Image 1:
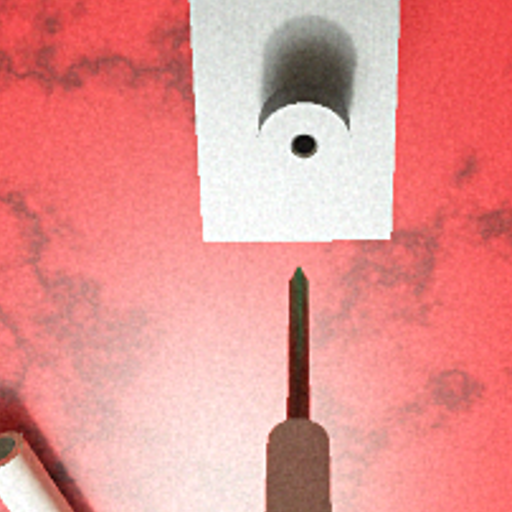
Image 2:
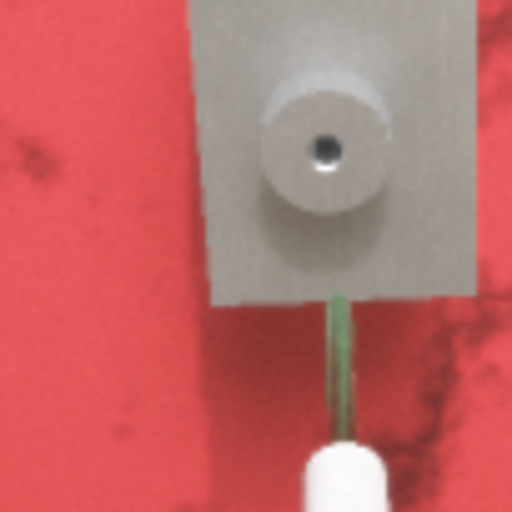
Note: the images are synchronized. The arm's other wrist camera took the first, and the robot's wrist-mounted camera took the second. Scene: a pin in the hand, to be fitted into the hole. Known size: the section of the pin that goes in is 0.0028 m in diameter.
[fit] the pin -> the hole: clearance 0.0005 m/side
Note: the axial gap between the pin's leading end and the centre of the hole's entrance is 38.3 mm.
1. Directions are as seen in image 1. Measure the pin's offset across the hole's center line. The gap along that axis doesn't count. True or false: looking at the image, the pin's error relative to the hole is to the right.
False
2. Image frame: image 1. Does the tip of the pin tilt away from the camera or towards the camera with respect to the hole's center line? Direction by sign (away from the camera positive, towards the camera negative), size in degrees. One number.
0
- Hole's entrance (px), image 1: x=304, y=145
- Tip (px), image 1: x=299, y=266
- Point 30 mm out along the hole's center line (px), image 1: x=305, y=236
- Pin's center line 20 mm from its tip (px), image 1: x=298, y=351
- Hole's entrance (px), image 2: x=326, y=153
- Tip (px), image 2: x=337, y=291
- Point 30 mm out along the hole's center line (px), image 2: x=328, y=257
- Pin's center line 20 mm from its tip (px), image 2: x=341, y=383
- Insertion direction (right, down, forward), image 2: [-0.02, -0.51, 0.86]
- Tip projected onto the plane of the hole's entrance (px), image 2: x=334, y=153
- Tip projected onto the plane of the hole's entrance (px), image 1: x=298, y=145
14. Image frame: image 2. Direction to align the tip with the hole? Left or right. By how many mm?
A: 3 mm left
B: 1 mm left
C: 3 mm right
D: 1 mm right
B
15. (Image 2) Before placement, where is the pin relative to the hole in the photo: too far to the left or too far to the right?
It's too far to the right.
